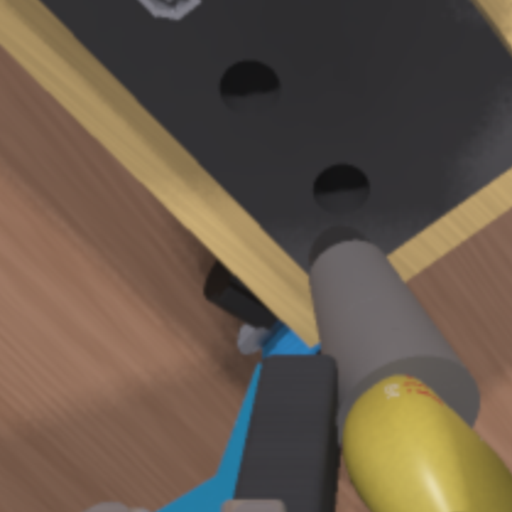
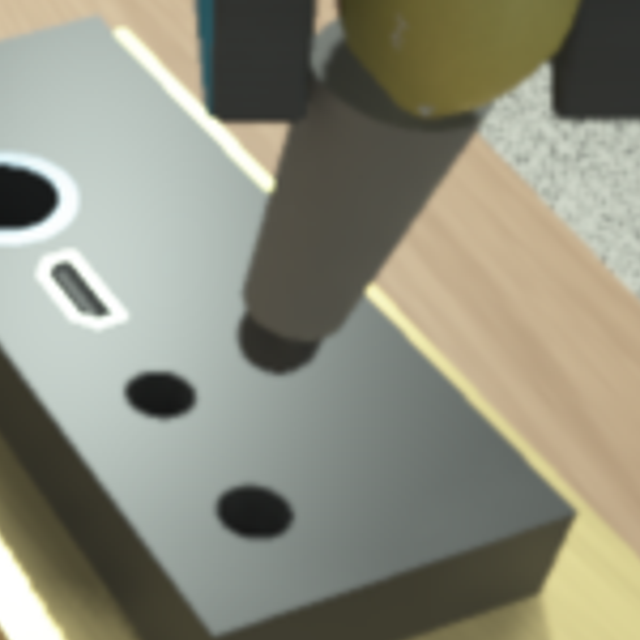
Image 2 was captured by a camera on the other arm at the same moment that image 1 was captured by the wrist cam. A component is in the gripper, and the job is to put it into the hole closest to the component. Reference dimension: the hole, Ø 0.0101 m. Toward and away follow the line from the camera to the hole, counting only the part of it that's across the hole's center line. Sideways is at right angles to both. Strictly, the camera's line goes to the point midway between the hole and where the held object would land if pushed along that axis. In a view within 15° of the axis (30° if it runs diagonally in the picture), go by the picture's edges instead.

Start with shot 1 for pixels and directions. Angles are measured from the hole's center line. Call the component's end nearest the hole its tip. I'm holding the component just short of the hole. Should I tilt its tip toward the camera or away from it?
Away from the camera.

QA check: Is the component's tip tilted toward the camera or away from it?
The tip is tilted 3° toward the camera.

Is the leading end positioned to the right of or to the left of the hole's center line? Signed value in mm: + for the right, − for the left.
-2.2

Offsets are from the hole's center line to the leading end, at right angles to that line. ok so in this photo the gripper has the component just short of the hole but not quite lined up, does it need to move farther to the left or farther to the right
farther to the right

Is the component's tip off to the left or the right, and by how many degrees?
The left, 8°

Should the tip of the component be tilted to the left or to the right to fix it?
The tip should be tilted to the right.

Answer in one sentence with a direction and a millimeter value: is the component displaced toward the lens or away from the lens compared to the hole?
It is displaced 3.3 mm toward the lens.

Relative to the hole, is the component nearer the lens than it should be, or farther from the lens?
Nearer
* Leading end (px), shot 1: [337, 247]
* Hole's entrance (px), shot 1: [341, 189]
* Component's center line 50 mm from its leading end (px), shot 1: [427, 458]
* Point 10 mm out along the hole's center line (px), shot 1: [346, 217]
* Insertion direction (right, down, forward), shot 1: [-0.16, -0.51, 0.85]
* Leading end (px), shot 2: [271, 350]
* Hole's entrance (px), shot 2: [254, 512]
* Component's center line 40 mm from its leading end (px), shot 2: [397, 84]
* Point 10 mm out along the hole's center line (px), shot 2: [268, 458]
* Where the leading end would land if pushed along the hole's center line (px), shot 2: [236, 492]
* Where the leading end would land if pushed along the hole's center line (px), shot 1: [326, 174]
